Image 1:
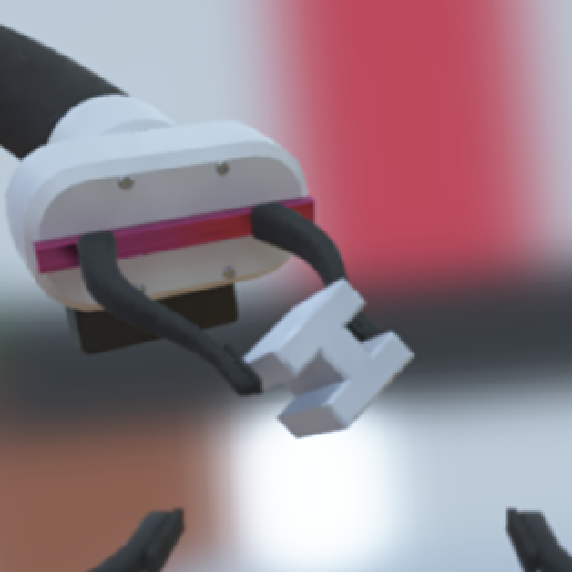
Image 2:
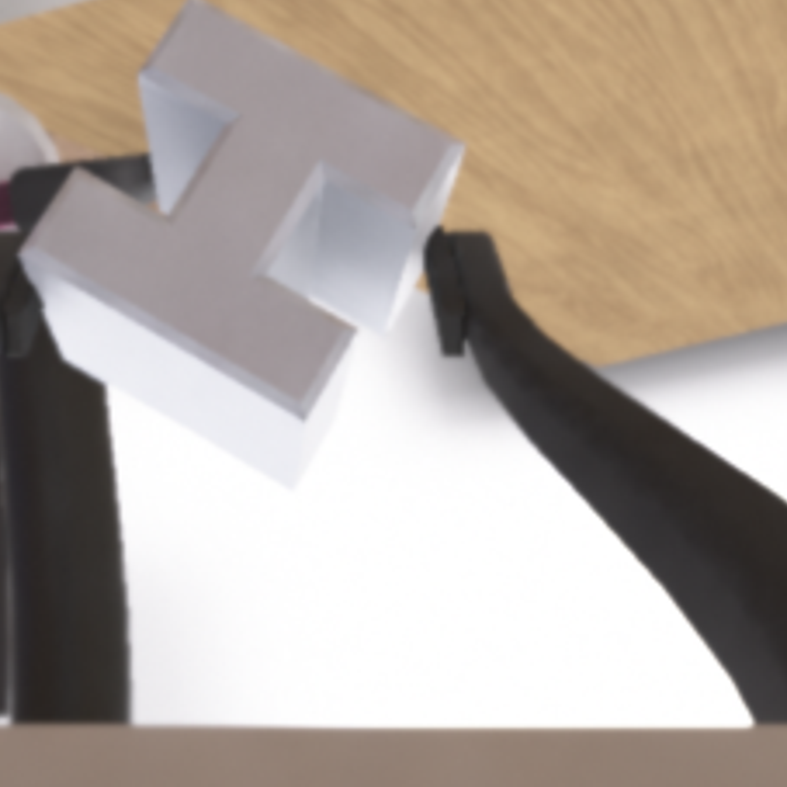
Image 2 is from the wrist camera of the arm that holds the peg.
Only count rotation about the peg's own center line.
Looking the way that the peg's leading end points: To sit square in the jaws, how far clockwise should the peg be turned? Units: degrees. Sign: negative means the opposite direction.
-30

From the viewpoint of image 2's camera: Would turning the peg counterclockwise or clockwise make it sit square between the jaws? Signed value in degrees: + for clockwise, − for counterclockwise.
-30

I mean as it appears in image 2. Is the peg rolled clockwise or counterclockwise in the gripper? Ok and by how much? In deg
clockwise, 30 degrees

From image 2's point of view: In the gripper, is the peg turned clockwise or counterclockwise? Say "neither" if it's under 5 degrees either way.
clockwise
